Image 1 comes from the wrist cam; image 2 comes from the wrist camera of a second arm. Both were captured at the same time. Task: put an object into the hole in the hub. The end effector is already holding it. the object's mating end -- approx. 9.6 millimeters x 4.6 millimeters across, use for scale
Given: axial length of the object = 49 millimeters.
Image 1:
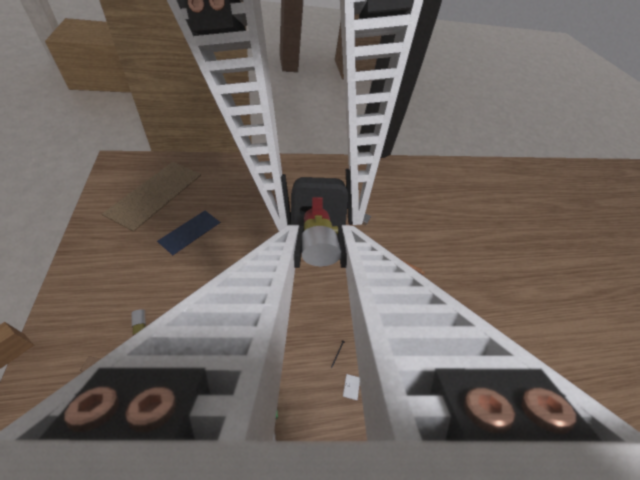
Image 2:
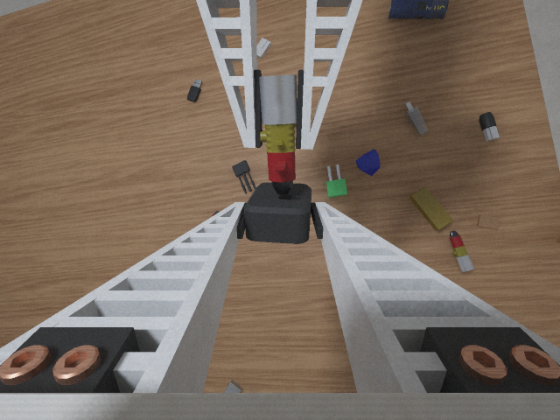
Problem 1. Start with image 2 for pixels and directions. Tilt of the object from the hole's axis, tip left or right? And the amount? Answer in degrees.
Right, 2.4°
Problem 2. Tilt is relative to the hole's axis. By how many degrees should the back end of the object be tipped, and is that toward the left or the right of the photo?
2.4°, toward the right.
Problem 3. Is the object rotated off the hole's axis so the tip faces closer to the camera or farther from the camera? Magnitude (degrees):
Closer, 0.4°
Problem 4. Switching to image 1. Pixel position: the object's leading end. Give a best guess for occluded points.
[315, 212]
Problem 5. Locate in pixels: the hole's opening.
[309, 211]
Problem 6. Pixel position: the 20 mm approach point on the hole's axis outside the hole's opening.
[308, 225]
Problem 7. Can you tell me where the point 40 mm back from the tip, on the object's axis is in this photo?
[320, 245]
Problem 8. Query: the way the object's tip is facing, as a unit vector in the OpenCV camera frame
[-0.05, -0.40, 0.92]
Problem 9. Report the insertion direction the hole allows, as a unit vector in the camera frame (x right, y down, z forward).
[-0.01, -0.39, 0.92]
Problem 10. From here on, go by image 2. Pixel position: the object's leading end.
[282, 193]
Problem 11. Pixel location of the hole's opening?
[289, 197]
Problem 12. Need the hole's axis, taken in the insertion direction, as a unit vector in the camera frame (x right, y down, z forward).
[0.00, 0.91, 0.41]
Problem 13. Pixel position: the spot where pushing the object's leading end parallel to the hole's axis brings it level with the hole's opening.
[282, 197]
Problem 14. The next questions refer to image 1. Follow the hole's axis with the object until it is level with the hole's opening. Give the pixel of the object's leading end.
[315, 211]
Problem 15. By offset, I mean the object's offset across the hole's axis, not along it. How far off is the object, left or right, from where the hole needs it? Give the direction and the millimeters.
3.3 mm right
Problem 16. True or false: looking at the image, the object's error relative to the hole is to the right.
True
